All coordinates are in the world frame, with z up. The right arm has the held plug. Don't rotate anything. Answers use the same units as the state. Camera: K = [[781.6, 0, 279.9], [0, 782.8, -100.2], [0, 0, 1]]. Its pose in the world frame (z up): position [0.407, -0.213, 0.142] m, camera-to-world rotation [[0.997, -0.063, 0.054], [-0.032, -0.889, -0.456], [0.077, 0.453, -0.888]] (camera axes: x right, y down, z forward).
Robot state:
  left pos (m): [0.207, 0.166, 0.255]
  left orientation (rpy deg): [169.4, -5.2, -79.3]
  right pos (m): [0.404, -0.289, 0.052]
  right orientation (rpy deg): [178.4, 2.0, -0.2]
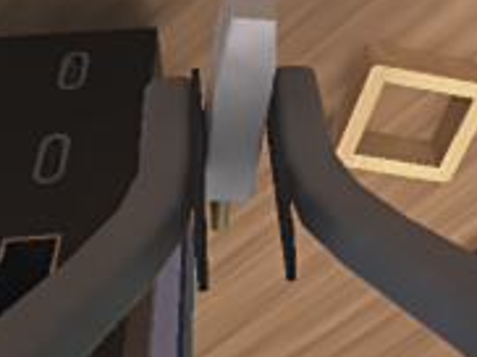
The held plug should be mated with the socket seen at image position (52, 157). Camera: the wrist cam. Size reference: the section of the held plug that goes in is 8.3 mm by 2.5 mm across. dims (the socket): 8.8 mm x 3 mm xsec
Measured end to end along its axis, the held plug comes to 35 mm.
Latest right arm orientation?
[178.4, 2.0, -0.2]

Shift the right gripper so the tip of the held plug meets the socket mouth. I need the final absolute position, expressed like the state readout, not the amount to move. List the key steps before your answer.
Now at [0.404, -0.289, 0.052]
Move by [-0.027, -0.001, -0.014]
x: 0.404 - 0.027 = 0.377
y: -0.289 - 0.001 = -0.290
z: 0.052 - 0.014 = 0.038
=> [0.377, -0.290, 0.038]
